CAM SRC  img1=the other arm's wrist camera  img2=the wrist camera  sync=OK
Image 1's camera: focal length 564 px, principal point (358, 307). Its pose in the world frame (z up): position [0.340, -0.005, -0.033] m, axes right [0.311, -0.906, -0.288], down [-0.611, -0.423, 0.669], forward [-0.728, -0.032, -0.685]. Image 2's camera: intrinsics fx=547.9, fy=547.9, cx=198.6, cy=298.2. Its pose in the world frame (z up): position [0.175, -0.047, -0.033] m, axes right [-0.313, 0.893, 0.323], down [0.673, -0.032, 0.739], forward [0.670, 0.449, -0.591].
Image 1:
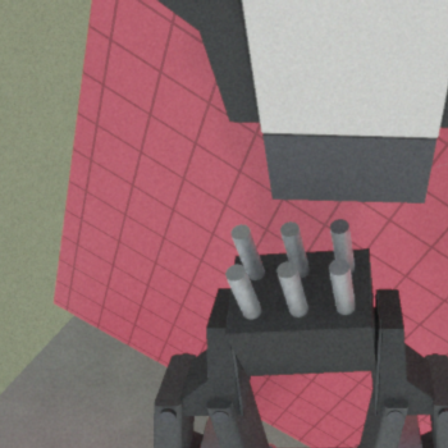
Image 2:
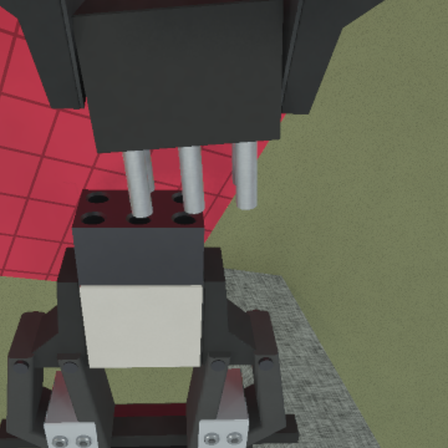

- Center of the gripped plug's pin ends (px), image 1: (288, 249)
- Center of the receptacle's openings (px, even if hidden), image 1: (349, 165)
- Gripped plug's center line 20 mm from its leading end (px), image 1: (301, 295)
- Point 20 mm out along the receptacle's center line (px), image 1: (348, 221)
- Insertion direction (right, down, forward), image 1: [0.03, -0.52, -0.85]
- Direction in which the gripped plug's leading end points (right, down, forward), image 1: [-0.07, -0.52, -0.85]
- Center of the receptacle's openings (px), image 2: (140, 207)
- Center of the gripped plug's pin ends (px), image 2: (194, 196)
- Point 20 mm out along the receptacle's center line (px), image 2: (137, 135)
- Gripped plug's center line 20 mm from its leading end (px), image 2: (187, 113)
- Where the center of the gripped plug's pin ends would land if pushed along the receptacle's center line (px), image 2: (193, 237)
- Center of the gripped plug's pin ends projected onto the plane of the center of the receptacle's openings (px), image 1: (284, 217)
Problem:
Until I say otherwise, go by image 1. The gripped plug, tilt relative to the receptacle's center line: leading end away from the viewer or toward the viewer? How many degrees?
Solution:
1° away
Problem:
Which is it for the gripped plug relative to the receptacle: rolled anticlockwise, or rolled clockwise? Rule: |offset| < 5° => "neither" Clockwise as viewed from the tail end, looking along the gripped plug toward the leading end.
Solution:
neither
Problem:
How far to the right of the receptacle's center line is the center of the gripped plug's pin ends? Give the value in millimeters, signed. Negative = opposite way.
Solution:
-15.1
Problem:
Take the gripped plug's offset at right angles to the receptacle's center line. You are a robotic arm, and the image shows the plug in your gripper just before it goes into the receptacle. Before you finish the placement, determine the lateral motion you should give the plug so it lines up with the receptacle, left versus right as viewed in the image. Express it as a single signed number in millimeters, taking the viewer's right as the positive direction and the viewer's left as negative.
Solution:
+15.1 mm
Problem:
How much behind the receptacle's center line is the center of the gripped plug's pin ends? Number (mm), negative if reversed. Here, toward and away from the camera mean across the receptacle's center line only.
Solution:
-15.0
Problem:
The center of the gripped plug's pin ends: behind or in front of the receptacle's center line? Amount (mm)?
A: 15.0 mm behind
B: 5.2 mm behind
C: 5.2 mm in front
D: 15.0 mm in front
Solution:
D
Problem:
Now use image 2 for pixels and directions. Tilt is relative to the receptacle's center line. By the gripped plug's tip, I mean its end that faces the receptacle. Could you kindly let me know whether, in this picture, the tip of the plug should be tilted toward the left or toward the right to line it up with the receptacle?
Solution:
The tip should be tilted toward the left.
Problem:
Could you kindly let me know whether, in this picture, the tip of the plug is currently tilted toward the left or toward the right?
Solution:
The tip is tilted toward the right.
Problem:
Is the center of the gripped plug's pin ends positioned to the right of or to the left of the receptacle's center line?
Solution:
Right
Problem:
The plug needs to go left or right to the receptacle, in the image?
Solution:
Left
